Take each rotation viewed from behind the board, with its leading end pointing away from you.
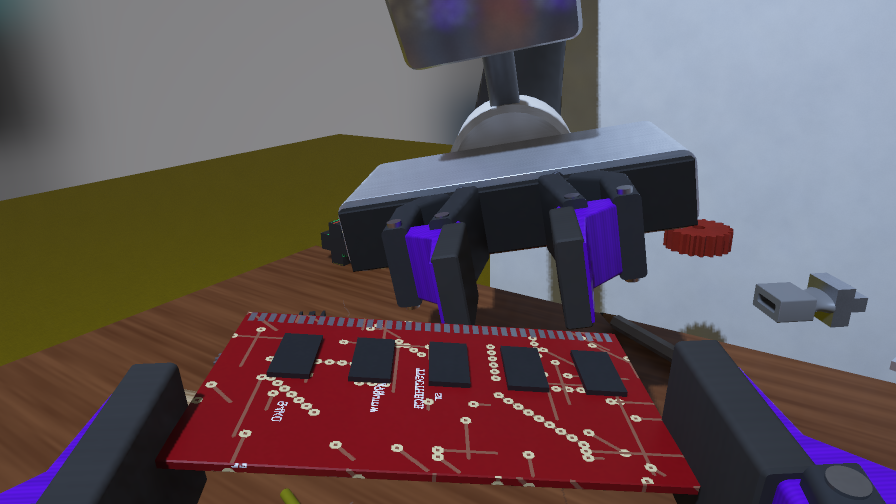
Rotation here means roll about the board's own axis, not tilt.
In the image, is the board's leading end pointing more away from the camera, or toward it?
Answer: away
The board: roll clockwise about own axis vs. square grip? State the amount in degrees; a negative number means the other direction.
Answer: 6
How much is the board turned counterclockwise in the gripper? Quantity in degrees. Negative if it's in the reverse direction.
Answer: -6
